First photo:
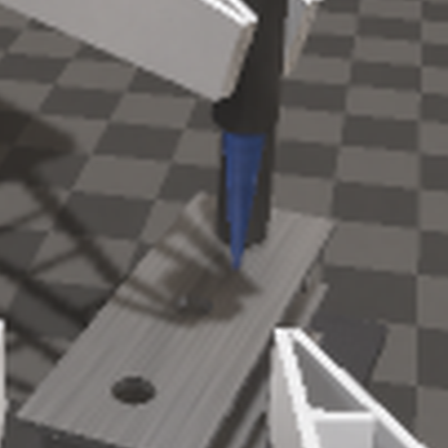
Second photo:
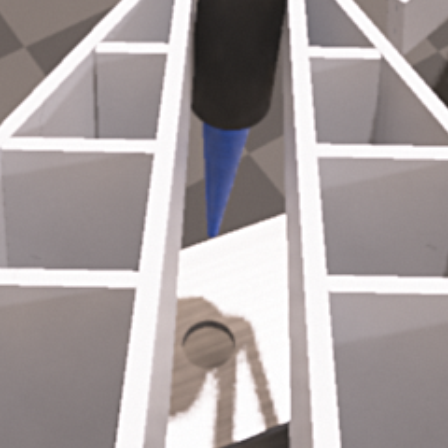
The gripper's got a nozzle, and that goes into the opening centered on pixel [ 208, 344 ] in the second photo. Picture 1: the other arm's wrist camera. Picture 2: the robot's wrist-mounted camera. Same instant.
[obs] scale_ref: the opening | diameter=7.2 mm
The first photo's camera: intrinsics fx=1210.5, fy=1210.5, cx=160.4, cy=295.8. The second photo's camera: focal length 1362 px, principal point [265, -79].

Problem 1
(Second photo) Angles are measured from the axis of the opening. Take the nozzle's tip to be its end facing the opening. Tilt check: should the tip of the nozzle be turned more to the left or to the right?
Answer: right
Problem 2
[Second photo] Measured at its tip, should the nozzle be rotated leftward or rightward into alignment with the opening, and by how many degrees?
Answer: Rightward, 4°
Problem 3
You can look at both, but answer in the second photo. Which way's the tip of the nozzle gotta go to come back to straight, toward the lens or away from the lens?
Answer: Away
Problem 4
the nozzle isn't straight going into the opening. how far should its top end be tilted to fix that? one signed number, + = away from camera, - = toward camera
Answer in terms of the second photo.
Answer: -3°
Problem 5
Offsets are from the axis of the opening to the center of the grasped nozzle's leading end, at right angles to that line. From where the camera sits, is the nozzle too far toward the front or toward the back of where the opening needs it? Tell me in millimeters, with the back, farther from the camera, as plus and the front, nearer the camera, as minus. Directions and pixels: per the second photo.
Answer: +9.4 mm
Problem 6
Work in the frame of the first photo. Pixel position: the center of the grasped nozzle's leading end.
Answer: [236, 266]
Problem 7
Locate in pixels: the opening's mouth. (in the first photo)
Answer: [192, 306]
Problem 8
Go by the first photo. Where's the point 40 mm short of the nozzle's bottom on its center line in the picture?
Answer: [249, 41]
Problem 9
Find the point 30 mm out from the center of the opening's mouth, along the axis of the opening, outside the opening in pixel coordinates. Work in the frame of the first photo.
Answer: [200, 149]
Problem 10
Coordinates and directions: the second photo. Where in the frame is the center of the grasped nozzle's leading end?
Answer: [212, 233]
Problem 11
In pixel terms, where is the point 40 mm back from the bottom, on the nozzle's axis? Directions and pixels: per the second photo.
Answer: [238, 27]
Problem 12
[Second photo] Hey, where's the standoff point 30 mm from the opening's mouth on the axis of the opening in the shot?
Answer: [209, 219]
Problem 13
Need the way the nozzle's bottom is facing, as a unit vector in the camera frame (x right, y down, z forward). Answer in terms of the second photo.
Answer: [-0.10, 0.75, 0.66]
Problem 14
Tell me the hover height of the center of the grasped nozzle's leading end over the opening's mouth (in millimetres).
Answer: 12.4 mm
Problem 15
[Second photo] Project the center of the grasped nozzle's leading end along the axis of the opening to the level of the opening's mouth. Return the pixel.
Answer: [212, 282]
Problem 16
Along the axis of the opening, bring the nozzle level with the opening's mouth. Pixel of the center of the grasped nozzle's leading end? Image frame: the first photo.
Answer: [232, 328]
